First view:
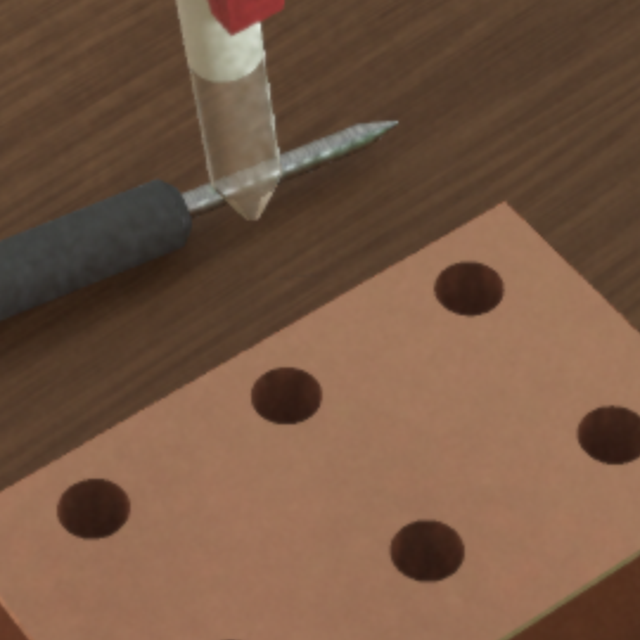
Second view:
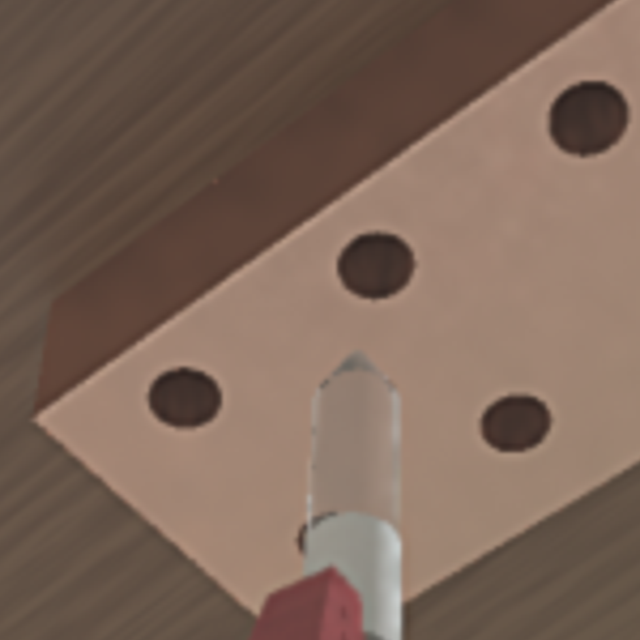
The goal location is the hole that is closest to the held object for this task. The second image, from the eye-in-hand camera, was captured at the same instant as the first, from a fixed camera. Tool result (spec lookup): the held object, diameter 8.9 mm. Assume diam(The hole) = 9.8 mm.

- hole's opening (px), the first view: (286, 395)
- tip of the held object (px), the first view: (252, 213)
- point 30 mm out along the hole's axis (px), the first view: (282, 251)
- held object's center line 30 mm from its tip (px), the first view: (225, 52)
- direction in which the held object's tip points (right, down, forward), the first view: [0.10, 0.50, 0.86]
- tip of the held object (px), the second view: (357, 358)
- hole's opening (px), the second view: (376, 266)
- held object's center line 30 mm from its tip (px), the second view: (352, 547)
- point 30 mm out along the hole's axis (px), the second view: (394, 404)
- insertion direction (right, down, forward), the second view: [-0.06, -0.62, 0.78]
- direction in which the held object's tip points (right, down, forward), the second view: [0.01, -0.66, 0.75]
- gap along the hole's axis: 29.9 mm
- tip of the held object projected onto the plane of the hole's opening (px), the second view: (343, 223)
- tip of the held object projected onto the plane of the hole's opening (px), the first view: (257, 359)

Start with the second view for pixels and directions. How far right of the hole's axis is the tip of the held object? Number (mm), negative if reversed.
-3.4

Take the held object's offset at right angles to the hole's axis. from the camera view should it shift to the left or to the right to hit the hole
to the right

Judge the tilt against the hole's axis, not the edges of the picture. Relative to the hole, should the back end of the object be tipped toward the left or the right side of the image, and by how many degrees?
Toward the right side, 5 degrees

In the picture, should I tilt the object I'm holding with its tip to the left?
Yes

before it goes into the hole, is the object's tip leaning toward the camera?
yes

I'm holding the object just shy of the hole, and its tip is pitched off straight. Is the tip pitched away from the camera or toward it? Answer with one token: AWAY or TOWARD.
TOWARD

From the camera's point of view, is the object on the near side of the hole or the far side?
The near side.

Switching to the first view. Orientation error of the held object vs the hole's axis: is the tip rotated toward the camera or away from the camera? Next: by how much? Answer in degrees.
away, 2°

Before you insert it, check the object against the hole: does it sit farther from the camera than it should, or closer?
Farther
